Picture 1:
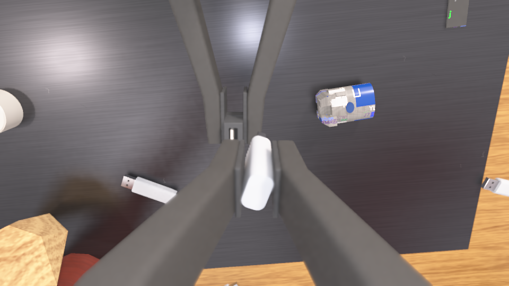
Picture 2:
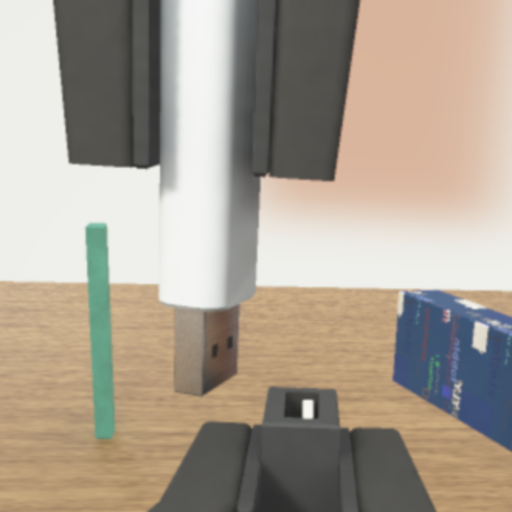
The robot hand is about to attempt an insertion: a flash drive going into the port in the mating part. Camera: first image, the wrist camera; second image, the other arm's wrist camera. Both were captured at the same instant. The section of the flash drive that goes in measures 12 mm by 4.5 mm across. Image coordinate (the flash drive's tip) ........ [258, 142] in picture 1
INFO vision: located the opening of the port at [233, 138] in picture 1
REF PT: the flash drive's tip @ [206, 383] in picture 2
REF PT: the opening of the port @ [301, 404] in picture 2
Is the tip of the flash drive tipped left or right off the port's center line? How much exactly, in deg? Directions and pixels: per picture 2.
left, 1°

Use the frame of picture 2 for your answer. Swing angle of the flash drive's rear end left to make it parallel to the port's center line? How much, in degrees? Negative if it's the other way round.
+1

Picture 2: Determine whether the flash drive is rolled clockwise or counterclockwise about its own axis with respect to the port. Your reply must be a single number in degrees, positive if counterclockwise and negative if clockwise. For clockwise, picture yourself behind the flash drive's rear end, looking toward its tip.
-18

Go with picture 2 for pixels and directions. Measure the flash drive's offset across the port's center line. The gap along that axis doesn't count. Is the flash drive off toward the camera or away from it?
away

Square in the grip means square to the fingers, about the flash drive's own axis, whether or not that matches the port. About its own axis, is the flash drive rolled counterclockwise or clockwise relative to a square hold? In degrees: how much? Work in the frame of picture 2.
clockwise, 18°

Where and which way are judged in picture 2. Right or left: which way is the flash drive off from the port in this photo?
It's off to the left.

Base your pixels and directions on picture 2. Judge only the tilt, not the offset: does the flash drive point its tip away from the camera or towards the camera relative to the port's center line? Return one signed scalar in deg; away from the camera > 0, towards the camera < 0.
+1

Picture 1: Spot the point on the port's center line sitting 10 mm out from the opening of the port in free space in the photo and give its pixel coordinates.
[232, 145]

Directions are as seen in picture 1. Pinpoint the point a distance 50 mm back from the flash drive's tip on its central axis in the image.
[257, 187]

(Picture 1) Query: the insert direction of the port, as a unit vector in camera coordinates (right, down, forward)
[-0.01, -0.37, 0.93]

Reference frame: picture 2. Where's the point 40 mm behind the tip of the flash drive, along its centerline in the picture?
[214, 79]

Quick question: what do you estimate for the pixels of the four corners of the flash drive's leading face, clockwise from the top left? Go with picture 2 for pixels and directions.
[172, 392], [209, 370], [237, 375], [203, 397]

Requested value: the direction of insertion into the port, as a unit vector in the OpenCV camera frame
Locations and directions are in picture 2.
[-0.04, 0.95, 0.31]

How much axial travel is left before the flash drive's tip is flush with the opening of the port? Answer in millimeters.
2.2 mm

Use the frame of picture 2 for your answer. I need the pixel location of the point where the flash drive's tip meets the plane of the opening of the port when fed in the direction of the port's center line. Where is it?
[206, 398]

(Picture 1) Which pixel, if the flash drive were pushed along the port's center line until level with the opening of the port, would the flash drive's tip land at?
[258, 140]

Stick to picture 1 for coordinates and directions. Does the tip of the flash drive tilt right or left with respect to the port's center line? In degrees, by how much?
right, 2°

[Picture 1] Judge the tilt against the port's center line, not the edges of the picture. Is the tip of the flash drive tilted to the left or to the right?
The tip is tilted to the right.
